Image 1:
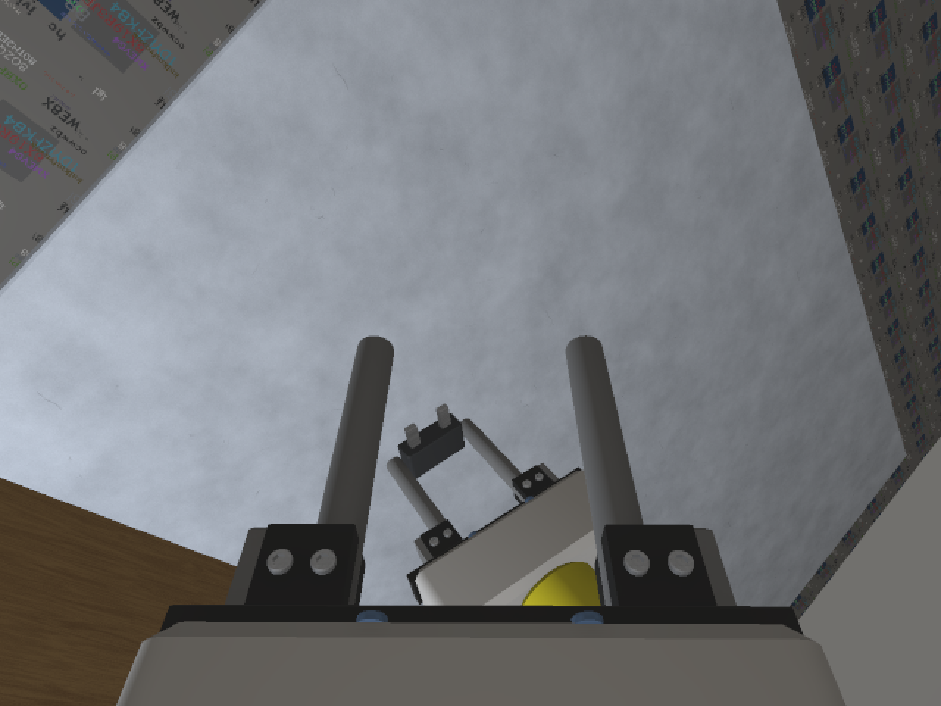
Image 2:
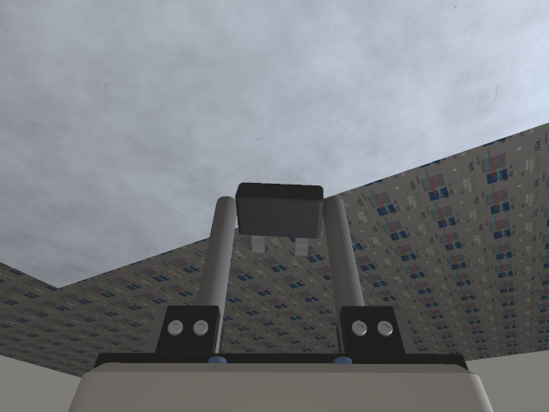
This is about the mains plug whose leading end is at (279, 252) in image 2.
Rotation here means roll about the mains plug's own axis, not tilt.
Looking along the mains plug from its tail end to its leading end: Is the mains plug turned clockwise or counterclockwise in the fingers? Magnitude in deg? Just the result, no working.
clockwise, 5°
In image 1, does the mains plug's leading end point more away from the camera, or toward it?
toward
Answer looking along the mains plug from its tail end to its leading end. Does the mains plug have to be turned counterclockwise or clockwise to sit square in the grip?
counterclockwise
